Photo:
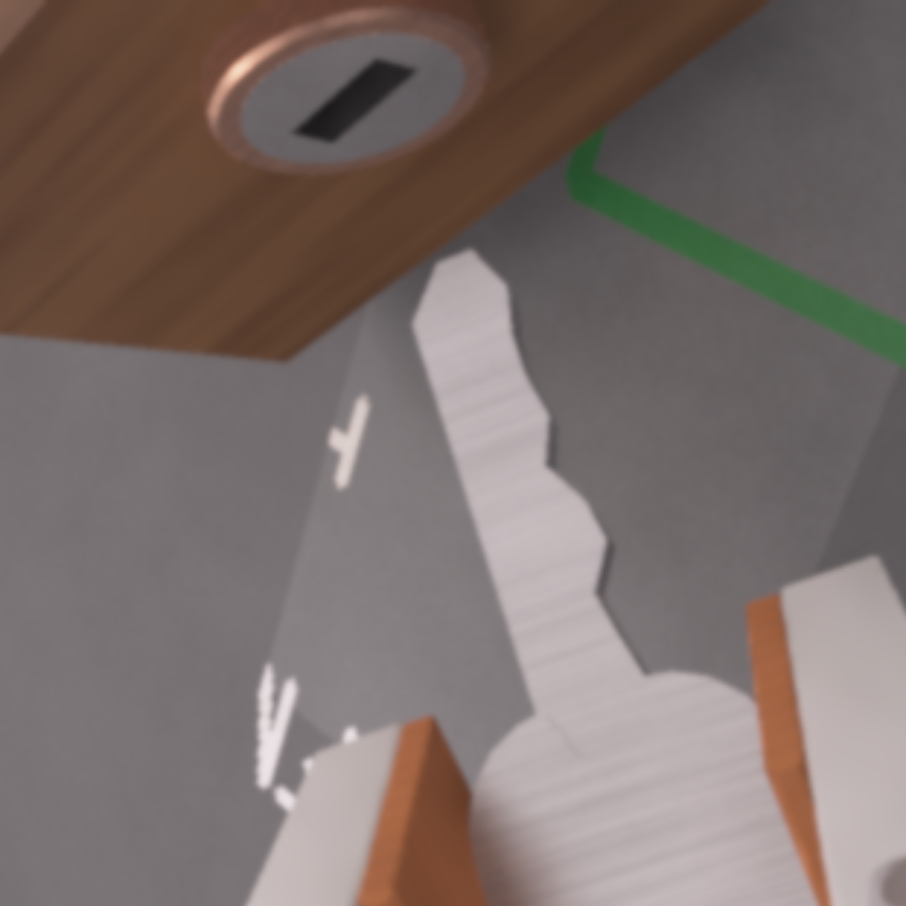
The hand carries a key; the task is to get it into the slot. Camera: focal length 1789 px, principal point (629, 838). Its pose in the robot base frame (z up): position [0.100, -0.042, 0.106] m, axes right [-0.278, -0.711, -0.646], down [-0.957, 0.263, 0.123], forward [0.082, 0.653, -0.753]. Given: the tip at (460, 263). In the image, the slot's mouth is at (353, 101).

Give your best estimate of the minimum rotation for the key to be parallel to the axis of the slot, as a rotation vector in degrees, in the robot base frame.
[0, 2, 0]
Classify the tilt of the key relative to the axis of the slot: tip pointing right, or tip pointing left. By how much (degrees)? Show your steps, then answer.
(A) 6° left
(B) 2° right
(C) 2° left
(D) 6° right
Tip at (460, 263)
30 mm back along its center line: (605, 716)
If it were straight, that would be at (592, 718)
The difference has a component of 13.2 px right
At about 16.23 px/mm, that's 13.2 / 16.23 = 0.8 mm
Its back end leans asin(0.8 / 30) = 2° that way, so its tip points left
So: C
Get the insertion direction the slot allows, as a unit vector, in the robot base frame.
[1.00, 0.00, 0.00]
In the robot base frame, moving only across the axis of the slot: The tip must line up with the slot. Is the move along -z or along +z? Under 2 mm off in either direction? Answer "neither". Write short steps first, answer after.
Move right ≈ -3.5 mm, along [0.00, -0.74, -0.67]
Move to the far side ≈ -6.5 mm, along [0.00, 0.67, -0.74]
z: -3.5 × -0.67 + -6.5 × -0.74 = 7.2 mm
So: +z
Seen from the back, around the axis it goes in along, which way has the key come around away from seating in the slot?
Clockwise
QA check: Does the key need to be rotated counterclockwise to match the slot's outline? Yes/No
Yes
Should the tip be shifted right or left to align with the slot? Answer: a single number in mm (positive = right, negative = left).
-3.5
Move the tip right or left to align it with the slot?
left
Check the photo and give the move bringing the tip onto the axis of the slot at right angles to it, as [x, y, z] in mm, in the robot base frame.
[0.0, -1.7, 7.2]
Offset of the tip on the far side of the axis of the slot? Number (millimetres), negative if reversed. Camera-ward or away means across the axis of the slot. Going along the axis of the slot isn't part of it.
6.5
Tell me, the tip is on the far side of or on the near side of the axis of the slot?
far side
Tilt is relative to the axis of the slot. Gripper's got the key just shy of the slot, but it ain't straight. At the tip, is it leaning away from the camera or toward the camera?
Toward
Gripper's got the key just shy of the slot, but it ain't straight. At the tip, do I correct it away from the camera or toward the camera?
Away
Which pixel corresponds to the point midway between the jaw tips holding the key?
(642, 785)
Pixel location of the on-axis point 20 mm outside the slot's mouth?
(444, 416)
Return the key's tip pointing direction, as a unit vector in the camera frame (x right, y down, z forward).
[-0.30, -0.95, 0.05]
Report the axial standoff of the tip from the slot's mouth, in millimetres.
8.6
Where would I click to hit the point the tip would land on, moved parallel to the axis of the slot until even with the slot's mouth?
(423, 136)
